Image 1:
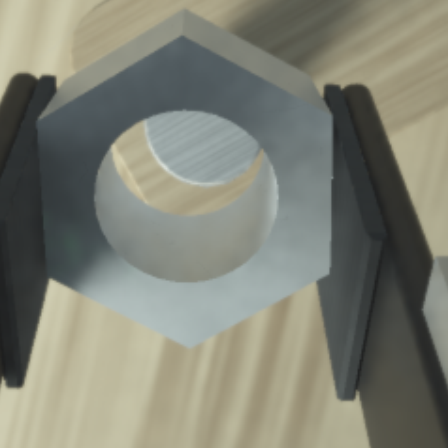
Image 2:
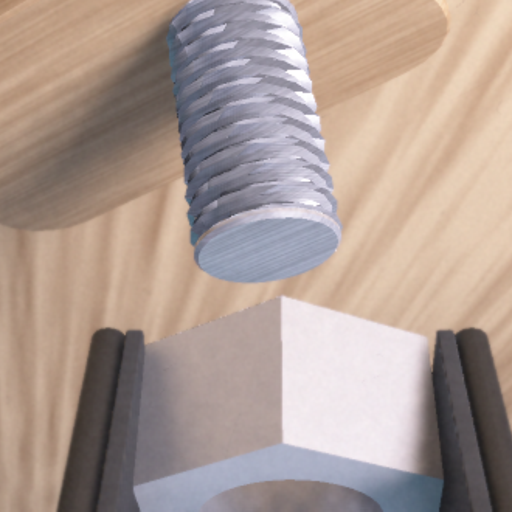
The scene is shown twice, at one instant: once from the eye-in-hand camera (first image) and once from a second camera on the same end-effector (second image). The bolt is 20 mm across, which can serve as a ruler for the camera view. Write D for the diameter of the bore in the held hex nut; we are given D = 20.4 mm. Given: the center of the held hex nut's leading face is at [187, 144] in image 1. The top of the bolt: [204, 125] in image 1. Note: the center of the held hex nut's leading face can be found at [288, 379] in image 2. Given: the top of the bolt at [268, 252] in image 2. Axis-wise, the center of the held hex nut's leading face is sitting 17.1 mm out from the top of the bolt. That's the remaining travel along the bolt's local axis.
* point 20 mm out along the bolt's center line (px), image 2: [292, 402]
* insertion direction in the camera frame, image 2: [-0.14, -0.84, 0.53]
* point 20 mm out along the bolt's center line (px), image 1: [184, 149]
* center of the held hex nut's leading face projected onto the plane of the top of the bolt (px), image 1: [204, 124]
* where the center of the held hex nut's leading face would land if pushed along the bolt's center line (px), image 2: [268, 252]

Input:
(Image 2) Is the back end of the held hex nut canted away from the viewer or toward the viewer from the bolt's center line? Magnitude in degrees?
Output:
toward, 10°

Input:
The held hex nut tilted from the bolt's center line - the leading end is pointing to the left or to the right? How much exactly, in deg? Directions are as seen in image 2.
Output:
right, 7°

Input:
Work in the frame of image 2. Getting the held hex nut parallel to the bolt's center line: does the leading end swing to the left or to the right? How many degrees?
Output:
left, 7°
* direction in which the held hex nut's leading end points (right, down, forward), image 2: [0.00, -0.75, 0.67]
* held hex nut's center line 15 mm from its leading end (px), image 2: [290, 501]
